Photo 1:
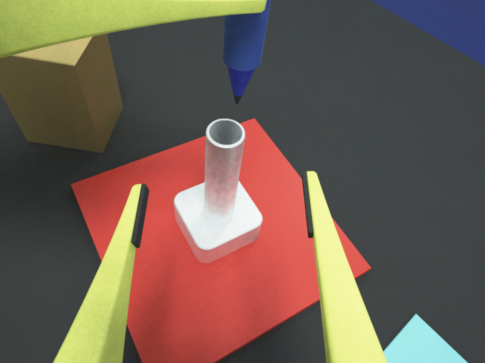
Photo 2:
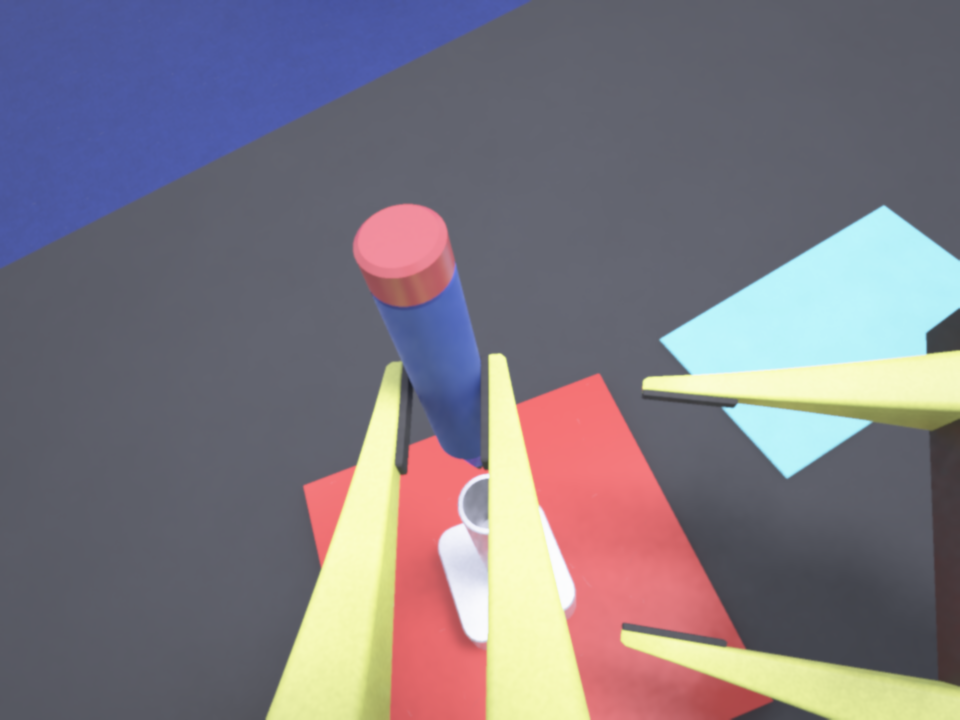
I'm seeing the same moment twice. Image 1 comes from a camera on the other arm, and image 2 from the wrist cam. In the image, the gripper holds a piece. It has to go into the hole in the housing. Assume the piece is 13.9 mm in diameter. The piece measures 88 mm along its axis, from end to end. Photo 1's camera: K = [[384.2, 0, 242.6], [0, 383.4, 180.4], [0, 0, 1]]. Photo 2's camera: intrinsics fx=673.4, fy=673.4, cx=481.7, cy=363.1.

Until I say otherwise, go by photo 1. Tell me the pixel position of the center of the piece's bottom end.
(236, 102)

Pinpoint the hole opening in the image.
(225, 132)

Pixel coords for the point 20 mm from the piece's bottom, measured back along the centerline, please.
(241, 61)

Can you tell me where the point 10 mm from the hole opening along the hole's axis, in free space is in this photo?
(227, 115)

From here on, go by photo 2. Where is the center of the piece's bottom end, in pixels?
(479, 467)

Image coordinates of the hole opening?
(488, 502)

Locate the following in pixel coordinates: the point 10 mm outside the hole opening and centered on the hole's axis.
(483, 490)

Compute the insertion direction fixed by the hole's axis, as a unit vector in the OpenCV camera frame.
[0.13, 0.51, 0.85]

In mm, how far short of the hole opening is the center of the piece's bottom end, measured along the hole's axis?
17.0 mm

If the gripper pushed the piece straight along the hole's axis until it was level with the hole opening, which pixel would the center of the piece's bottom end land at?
(487, 490)

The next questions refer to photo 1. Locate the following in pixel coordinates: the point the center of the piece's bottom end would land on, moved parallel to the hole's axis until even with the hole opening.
(233, 131)

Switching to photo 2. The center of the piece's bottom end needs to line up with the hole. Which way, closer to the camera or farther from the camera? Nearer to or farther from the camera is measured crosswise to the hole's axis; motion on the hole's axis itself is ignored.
Closer

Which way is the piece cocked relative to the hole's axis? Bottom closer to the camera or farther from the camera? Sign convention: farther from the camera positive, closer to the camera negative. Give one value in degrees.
0
